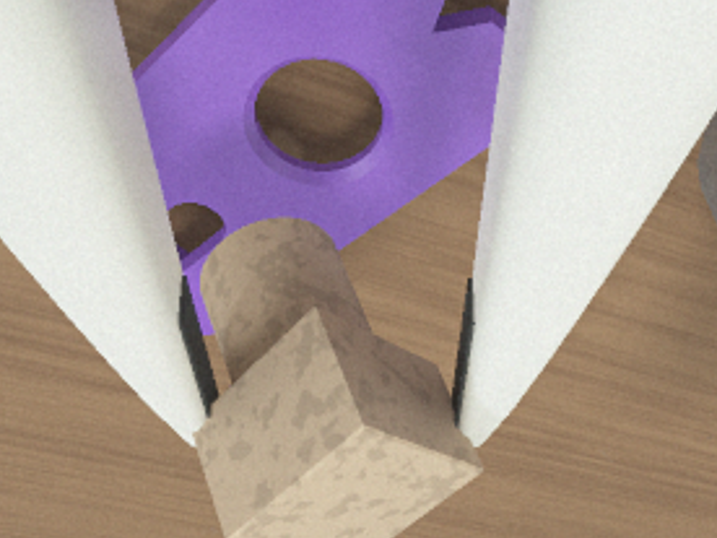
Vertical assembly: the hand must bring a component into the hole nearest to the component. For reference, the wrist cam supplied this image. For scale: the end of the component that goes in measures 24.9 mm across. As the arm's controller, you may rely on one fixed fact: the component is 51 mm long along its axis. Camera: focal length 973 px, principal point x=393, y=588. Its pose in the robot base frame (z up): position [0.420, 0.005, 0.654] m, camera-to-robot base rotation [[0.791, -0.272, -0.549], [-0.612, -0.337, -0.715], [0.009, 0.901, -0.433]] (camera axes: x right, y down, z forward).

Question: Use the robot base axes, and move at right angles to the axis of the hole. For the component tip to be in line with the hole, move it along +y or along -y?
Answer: -y
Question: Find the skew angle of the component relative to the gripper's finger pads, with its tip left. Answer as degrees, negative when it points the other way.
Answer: 19
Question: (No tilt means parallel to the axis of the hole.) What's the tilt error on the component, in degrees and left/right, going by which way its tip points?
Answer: 19° left
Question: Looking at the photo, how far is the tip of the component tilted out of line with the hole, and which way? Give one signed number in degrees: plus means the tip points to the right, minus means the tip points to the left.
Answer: -19°
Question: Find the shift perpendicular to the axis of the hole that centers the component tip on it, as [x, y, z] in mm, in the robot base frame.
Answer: [5.1, -6.6, 0.0]
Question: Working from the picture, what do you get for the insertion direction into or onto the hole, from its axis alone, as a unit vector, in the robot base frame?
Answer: [0.00, 0.00, -1.00]
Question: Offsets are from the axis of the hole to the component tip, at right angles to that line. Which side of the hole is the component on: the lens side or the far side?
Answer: the lens side
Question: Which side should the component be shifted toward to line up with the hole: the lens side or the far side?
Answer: the far side
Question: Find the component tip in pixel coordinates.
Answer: x=266, y=265
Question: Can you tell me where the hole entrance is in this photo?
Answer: x=318, y=125
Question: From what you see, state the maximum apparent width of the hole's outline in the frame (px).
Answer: 130 px
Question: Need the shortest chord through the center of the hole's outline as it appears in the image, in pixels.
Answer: 111 px
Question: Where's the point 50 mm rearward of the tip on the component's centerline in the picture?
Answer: x=357, y=501
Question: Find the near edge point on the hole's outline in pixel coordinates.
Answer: x=323, y=66
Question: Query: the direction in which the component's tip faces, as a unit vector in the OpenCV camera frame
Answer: [-0.33, -0.86, 0.38]
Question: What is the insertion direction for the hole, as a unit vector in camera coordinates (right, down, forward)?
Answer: [-0.01, -0.90, 0.43]
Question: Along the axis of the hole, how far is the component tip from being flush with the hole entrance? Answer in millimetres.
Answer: 38 mm
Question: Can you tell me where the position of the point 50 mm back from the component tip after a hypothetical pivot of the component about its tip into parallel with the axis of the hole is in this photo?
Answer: x=251, y=513
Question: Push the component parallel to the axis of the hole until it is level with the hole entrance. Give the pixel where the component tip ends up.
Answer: x=275, y=116
